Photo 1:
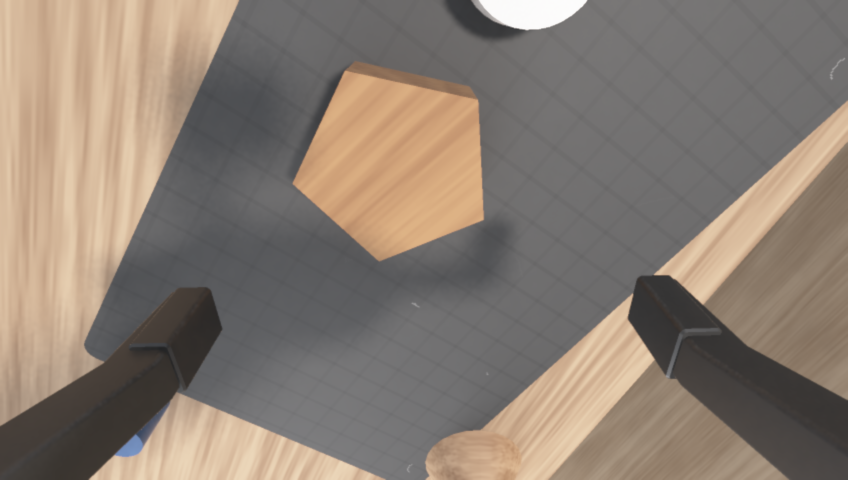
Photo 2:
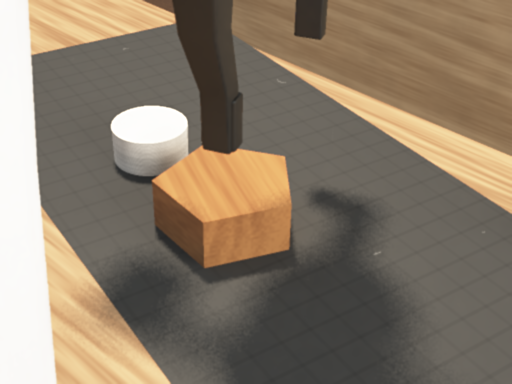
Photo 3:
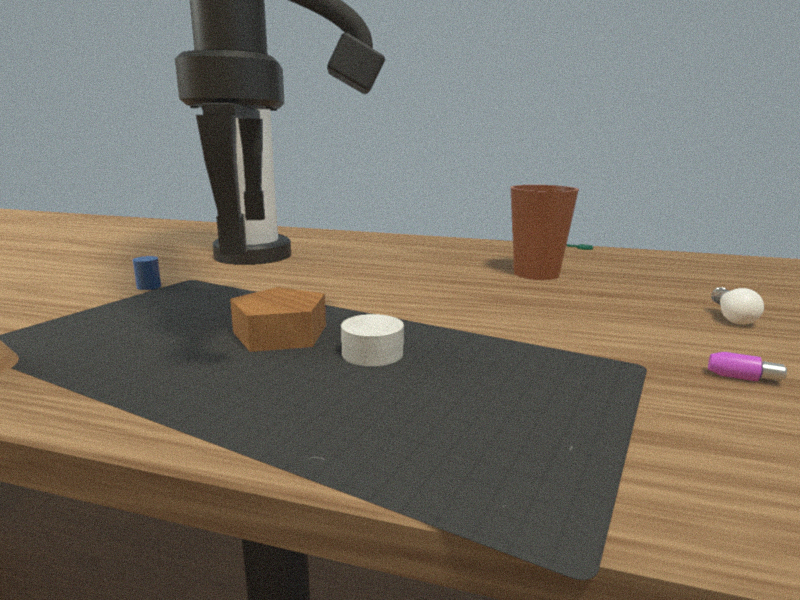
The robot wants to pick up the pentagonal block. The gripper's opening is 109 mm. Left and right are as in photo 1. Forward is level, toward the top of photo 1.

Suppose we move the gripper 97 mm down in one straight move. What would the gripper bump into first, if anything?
The table

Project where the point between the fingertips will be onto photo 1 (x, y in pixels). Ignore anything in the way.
[421, 176]
